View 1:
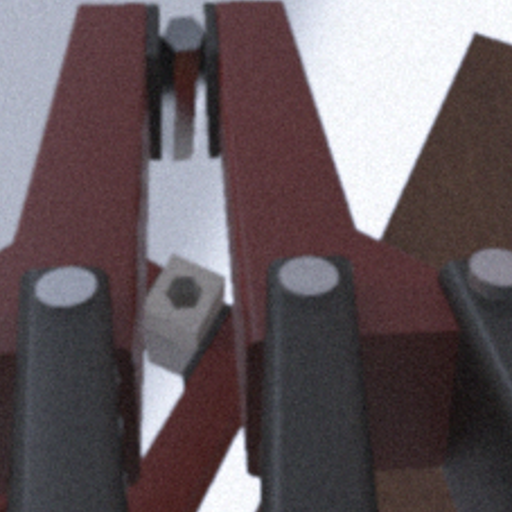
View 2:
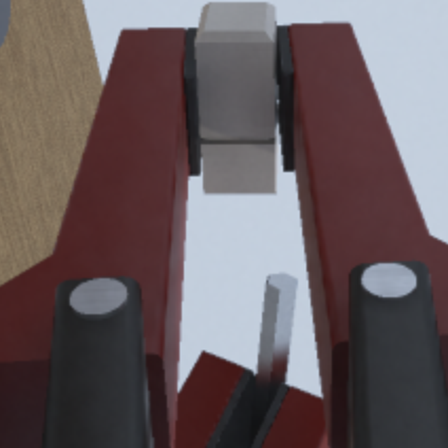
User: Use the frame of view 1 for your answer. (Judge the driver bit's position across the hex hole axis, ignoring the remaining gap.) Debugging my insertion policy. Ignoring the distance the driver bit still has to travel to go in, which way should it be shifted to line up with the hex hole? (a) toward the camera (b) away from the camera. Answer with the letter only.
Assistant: a
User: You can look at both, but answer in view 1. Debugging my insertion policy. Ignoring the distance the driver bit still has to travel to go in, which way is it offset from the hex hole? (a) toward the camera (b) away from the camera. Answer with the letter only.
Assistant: b
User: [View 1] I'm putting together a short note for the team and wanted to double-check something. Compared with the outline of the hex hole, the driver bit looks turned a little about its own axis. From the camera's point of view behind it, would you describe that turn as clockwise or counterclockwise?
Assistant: Counterclockwise
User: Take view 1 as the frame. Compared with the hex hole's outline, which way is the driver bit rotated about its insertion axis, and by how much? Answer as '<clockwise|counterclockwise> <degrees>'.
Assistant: counterclockwise 7
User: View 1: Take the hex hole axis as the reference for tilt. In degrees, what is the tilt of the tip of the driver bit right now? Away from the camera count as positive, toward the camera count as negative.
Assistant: +10°
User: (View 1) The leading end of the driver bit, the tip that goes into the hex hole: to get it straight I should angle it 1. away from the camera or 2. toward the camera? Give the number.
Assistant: 2
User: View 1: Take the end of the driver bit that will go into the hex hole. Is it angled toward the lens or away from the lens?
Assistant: Away from the lens
